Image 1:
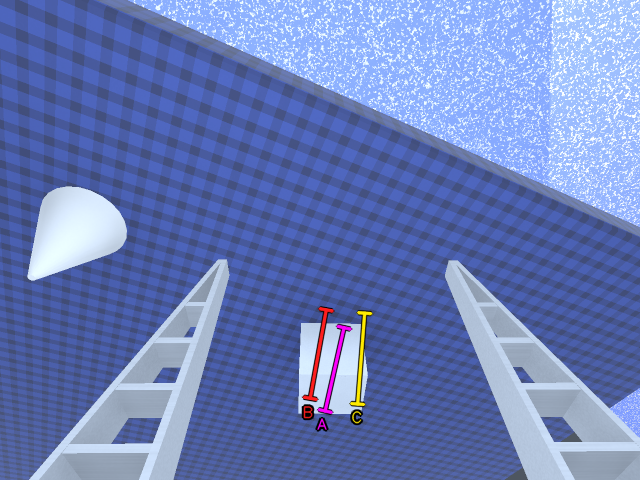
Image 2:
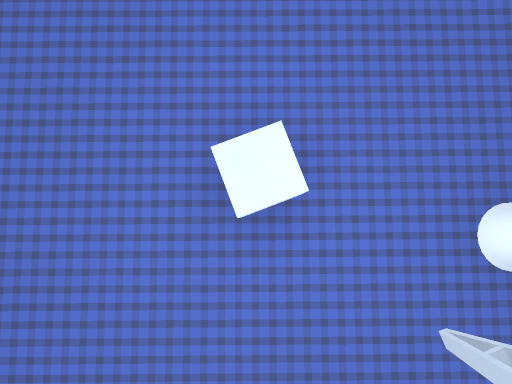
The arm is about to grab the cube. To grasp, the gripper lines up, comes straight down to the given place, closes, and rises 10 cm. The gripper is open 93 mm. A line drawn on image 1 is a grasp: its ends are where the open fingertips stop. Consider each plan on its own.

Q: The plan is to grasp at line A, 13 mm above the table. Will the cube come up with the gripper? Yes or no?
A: Yes

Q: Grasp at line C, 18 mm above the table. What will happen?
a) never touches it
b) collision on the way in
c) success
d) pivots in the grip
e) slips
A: c

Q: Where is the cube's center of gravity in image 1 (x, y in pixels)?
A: [330, 367]
